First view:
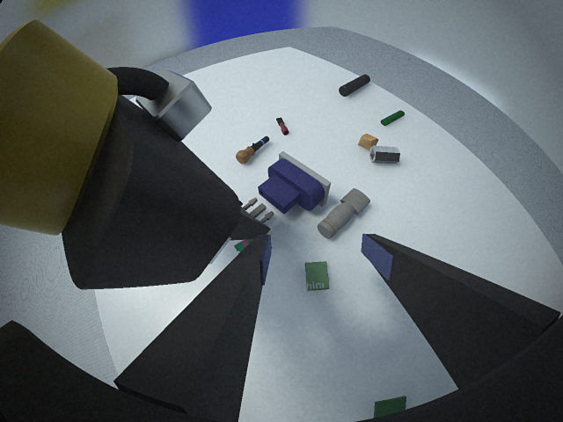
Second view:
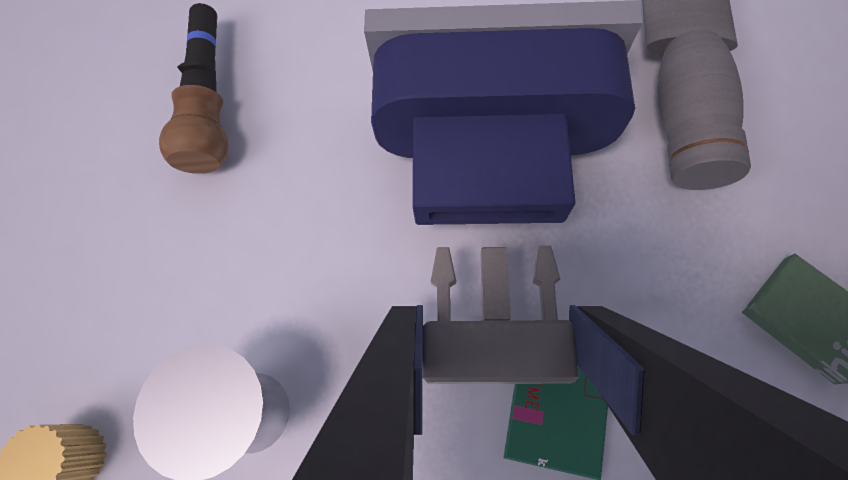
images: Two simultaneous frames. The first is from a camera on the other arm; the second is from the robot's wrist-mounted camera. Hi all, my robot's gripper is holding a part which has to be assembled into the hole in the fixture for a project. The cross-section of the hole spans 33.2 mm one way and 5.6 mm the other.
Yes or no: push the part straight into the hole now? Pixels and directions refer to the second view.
Yes. It's lined up and straight, so slide it straight in.
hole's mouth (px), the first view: [270, 200]
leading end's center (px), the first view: [264, 205]
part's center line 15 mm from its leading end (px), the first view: [254, 214]
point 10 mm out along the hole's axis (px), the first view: [264, 205]
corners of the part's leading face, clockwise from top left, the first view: [255, 197], [273, 212], [273, 214], [255, 199]
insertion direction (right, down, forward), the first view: [0.69, -0.60, 0.40]
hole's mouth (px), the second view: [491, 215]
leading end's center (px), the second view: [493, 249]
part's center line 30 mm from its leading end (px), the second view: [498, 367]
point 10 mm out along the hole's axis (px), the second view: [493, 251]
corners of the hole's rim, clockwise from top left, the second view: [428, 212], [557, 210], [553, 218], [429, 220]
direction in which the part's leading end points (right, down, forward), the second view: [0.00, -0.94, 0.34]
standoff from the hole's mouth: 9 mm
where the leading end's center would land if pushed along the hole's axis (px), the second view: [491, 215]
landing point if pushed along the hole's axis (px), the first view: [270, 200]
